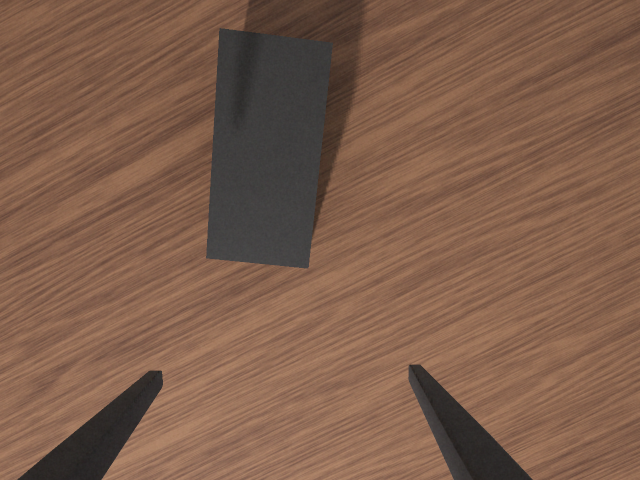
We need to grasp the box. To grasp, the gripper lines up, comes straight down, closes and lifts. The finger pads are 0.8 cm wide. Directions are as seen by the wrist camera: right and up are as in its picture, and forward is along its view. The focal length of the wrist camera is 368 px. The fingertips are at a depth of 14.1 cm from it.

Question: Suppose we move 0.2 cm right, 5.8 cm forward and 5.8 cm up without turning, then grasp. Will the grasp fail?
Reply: No

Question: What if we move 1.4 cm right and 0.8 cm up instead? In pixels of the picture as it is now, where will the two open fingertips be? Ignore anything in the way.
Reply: [199, 357] and [445, 352]

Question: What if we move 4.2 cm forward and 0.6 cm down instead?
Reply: [199, 358] and [388, 354]

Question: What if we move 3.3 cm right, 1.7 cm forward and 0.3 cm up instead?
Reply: [256, 355] and [474, 350]

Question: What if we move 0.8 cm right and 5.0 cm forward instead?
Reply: [220, 341] and [401, 337]

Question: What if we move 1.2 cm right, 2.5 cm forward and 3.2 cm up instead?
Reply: [213, 284] and [421, 281]

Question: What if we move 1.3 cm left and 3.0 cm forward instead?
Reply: [161, 353] and [364, 349]

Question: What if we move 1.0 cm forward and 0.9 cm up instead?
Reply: [173, 346] and [402, 341]
